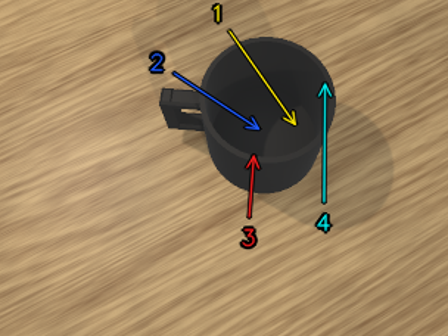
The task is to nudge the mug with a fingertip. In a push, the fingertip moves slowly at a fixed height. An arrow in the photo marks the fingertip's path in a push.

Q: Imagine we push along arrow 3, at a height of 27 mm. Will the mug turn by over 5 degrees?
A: No.
